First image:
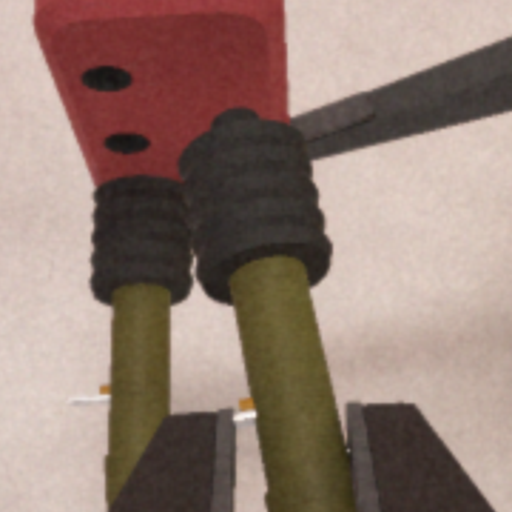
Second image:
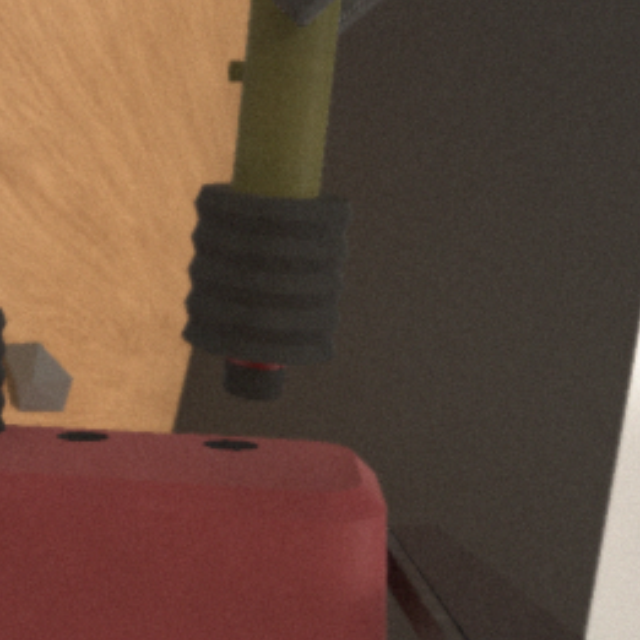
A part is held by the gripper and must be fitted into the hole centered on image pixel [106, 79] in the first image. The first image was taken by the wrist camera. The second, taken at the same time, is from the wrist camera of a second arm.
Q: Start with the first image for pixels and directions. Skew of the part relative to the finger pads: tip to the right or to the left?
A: Left
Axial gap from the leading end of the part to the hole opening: 8 mm
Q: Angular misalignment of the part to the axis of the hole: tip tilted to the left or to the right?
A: Left
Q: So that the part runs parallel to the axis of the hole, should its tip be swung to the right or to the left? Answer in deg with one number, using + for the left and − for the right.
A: -8
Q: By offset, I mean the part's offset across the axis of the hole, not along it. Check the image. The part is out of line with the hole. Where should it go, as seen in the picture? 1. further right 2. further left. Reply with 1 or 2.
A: 2
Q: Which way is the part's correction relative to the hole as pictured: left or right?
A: Left
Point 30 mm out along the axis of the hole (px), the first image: [97, 331]
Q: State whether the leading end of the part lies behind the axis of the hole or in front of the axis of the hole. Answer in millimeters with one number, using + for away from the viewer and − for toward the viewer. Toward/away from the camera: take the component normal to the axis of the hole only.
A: -5
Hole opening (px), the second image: [230, 444]
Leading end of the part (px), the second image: [252, 391]
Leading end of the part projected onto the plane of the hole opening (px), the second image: [251, 477]
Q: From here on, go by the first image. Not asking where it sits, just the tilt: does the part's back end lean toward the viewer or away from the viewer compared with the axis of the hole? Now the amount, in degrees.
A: 7° toward
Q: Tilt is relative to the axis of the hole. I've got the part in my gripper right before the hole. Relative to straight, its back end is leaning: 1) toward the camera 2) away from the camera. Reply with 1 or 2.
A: 1
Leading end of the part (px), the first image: [235, 121]
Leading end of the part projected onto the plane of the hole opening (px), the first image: [233, 59]
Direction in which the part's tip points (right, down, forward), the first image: [-0.18, -0.76, 0.62]
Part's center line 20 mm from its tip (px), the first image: [268, 284]
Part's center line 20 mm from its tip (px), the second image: [275, 182]
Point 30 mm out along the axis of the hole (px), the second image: [231, 173]
